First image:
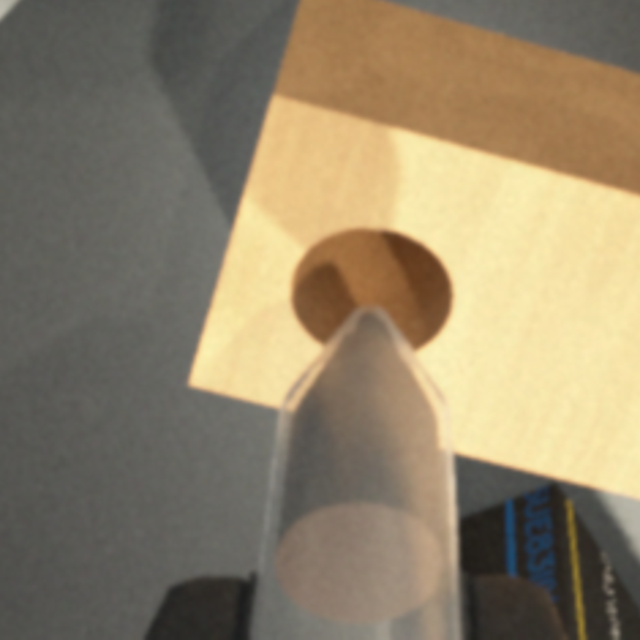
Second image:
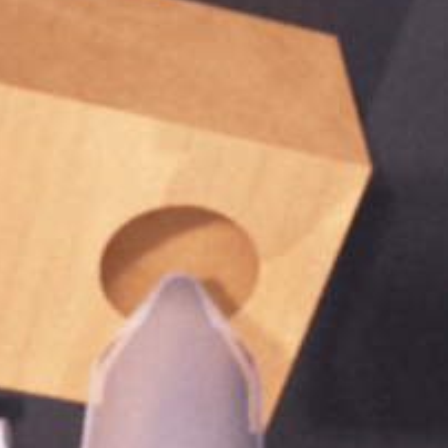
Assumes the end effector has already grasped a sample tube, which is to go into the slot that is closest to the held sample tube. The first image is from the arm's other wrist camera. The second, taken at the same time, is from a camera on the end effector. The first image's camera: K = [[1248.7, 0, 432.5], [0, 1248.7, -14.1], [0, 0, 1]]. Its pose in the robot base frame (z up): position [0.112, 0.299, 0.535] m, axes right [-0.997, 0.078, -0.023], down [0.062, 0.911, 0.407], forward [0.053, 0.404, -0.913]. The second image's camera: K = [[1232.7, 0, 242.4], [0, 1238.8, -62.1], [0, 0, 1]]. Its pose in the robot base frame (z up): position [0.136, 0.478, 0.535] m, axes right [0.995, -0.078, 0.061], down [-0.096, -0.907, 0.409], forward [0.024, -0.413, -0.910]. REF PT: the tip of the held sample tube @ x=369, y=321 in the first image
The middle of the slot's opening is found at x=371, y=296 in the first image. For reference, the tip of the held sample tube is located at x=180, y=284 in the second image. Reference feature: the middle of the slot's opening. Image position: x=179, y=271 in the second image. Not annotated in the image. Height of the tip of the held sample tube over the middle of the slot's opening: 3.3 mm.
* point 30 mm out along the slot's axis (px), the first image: x=349, y=507
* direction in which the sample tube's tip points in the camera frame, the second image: [-0.02, -0.41, 0.91]
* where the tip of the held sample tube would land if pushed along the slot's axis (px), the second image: x=179, y=265
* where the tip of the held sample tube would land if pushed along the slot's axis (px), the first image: x=371, y=301
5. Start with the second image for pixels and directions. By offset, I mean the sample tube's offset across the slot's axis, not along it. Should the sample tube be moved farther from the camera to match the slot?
Yes
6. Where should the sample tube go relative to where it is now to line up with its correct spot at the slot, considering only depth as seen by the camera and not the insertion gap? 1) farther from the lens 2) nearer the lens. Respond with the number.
1
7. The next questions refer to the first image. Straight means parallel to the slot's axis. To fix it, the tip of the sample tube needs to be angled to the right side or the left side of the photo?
It needs to be angled to the right side.
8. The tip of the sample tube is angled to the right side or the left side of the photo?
It is angled to the left side.
